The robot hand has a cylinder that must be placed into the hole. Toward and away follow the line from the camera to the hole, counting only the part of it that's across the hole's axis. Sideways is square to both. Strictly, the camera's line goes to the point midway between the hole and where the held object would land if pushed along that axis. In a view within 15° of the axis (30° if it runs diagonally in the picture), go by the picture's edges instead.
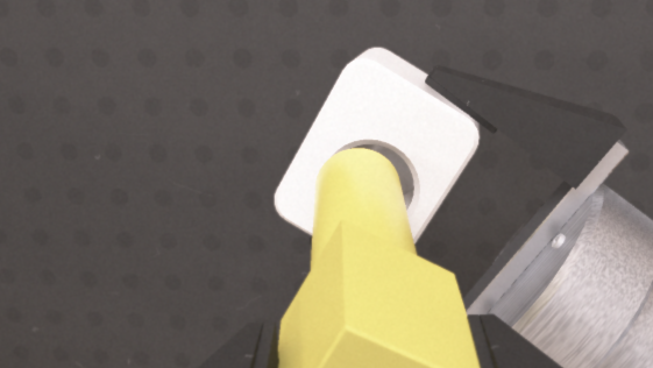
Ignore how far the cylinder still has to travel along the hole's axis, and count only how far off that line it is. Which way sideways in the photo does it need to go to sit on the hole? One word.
right
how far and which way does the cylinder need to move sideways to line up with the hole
3 mm right
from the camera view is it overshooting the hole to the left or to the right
to the left
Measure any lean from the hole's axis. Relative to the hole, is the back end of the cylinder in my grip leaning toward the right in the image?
Yes
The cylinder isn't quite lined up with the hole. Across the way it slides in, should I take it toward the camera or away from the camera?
away
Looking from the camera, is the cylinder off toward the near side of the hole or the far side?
Near side
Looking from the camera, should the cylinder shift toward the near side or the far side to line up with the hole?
Far side
